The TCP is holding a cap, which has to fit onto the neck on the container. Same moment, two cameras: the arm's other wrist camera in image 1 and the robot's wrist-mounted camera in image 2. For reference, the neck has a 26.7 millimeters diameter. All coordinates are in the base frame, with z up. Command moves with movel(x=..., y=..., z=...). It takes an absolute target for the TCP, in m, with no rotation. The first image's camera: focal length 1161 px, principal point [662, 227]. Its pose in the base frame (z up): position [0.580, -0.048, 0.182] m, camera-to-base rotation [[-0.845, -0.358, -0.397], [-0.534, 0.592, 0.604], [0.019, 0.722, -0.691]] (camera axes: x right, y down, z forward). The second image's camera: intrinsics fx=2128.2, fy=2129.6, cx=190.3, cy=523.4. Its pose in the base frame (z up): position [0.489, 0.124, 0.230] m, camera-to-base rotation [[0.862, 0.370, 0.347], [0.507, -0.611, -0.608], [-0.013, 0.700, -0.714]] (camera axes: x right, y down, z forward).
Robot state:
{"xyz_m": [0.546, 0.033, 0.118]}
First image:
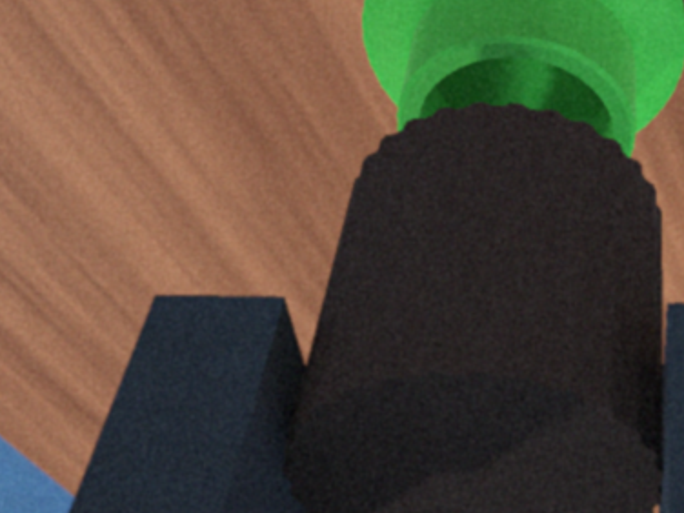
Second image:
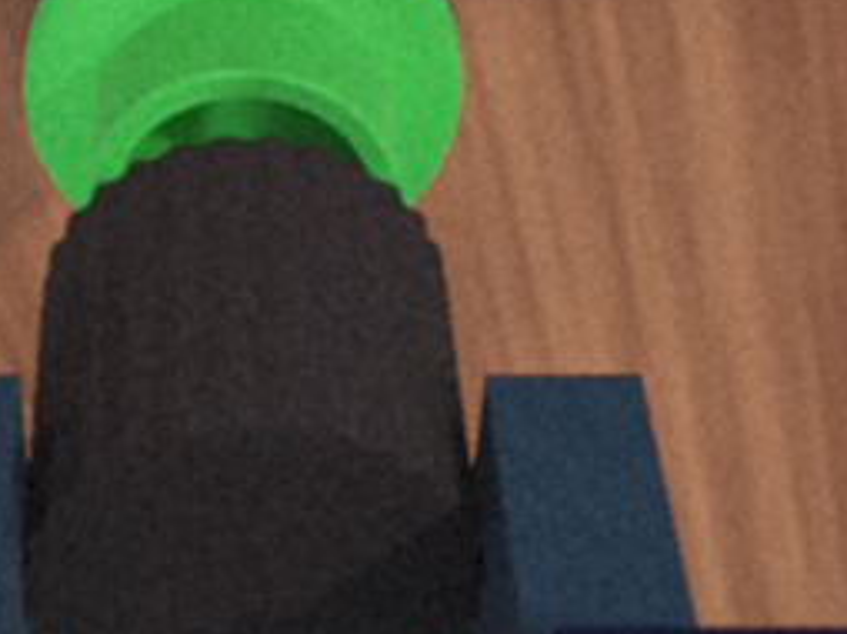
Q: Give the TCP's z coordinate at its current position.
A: 0.118
